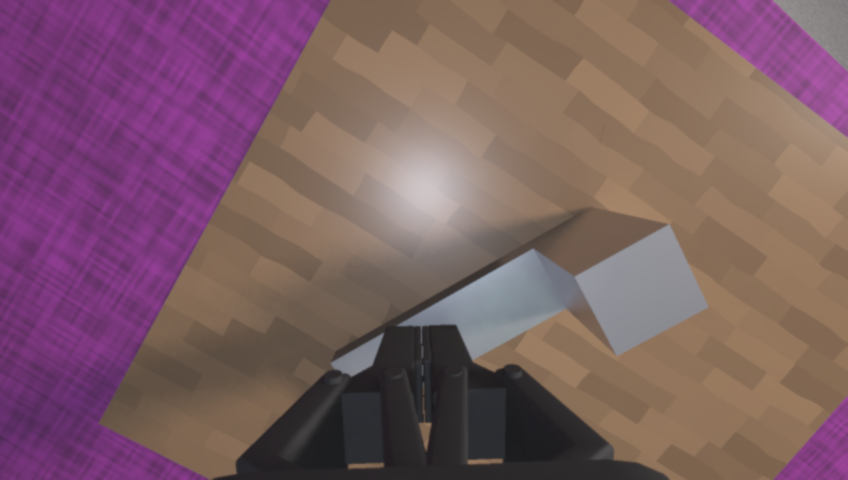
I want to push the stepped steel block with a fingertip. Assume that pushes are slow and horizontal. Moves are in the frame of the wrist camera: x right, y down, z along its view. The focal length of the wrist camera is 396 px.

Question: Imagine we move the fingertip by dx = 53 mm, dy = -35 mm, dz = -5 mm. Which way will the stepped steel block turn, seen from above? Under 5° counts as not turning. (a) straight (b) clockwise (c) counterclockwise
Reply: b

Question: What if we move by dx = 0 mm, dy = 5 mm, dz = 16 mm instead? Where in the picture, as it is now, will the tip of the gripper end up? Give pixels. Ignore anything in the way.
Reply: (422, 351)

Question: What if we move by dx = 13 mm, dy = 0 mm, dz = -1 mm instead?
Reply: (458, 352)

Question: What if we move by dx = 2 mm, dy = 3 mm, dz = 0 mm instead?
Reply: (428, 361)
